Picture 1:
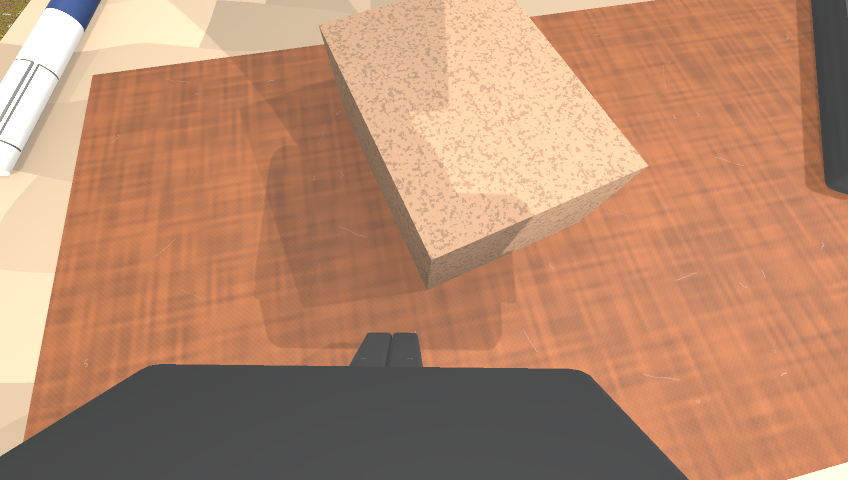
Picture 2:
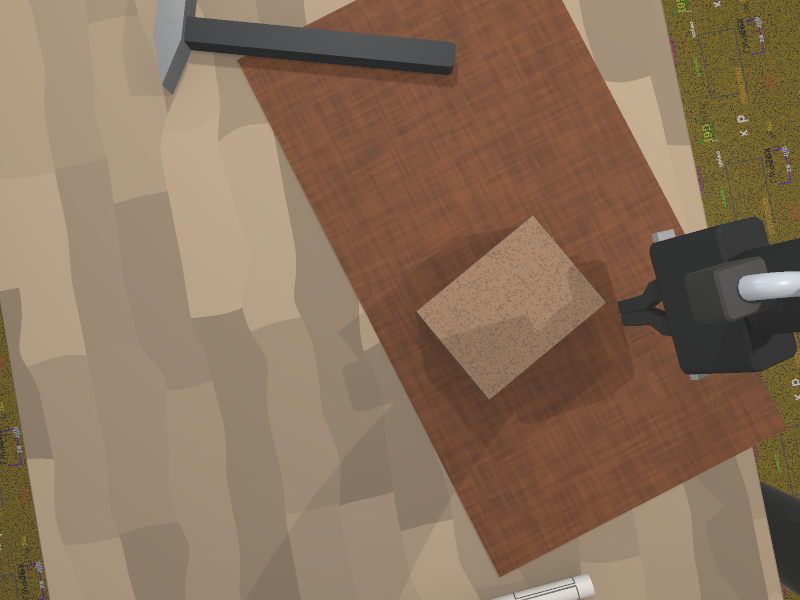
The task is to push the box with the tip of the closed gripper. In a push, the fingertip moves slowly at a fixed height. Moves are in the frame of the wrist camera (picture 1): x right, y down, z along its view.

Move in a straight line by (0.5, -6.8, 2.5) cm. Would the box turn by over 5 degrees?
No.

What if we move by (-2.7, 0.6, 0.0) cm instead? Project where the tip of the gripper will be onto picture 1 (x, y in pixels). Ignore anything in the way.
(322, 364)

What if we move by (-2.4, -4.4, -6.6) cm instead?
(215, 230)

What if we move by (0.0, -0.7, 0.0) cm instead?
(392, 329)

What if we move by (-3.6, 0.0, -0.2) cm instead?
(298, 349)

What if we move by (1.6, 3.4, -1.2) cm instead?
(433, 456)

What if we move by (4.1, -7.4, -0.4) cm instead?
(501, 153)

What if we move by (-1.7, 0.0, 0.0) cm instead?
(348, 348)
